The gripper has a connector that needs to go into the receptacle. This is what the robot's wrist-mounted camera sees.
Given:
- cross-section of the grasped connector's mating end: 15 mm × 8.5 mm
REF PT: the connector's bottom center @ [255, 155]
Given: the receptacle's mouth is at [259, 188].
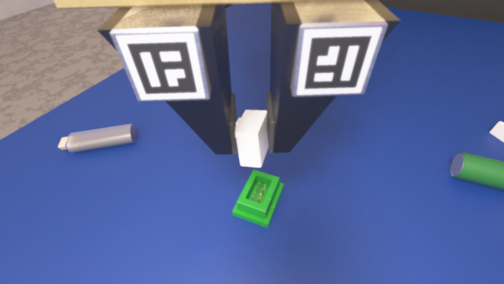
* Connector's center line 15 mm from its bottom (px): [251, 123]
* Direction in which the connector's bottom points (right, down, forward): [0.10, 0.82, 0.57]
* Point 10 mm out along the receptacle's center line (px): [259, 176]
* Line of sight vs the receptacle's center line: 34 degrees
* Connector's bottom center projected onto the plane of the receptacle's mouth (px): [256, 196]
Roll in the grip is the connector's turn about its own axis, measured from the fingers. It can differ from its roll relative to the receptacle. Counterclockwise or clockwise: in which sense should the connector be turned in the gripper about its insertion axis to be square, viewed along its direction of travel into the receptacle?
Counterclockwise
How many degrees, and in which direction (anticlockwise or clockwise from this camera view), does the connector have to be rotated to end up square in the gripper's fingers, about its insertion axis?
16°, anticlockwise
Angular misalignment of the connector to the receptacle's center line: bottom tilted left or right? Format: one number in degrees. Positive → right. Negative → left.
5
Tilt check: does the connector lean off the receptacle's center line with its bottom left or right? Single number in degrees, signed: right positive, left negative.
5
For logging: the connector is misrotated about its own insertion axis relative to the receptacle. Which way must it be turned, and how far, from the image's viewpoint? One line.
clockwise 8 degrees
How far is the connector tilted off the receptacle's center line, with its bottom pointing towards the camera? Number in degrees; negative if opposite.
11
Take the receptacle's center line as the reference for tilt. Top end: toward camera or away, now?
away
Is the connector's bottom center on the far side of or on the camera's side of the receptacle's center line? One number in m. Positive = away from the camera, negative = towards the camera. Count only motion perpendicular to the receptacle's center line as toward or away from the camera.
-0.004
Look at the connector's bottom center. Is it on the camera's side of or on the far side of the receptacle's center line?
Camera's side
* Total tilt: 12 degrees
